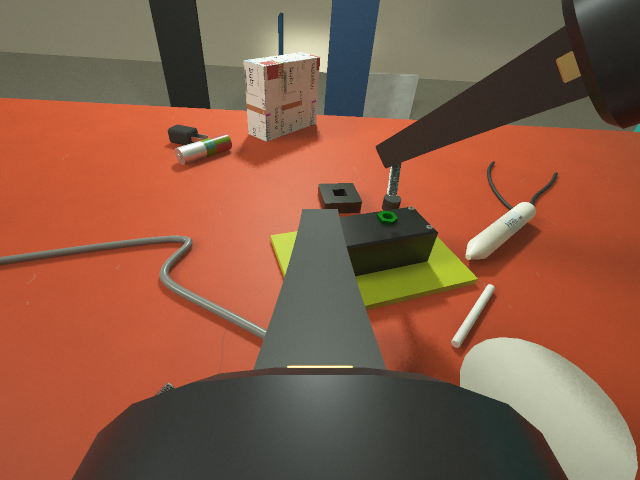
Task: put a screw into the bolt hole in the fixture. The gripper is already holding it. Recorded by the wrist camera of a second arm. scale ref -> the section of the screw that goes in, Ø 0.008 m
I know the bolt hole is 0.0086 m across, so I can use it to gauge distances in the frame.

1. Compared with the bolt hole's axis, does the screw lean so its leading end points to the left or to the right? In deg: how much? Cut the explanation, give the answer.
right, 5°
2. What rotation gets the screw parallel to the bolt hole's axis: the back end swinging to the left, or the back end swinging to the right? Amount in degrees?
right, 5°
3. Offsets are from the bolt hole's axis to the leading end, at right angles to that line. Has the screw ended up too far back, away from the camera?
Yes
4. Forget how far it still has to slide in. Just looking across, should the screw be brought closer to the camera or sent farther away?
closer
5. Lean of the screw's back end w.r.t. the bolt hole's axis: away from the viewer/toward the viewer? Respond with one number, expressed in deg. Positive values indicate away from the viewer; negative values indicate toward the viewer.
+1
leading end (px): (391, 194)
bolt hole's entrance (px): (387, 216)
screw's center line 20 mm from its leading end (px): (395, 170)
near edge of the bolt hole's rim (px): (386, 218)
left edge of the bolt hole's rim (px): (382, 215)
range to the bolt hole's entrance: 27.6 cm
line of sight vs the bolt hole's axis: 57°
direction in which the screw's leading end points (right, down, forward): [0.01, 0.81, 0.59]
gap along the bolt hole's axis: 0.0186 m
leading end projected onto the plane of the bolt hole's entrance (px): (387, 213)
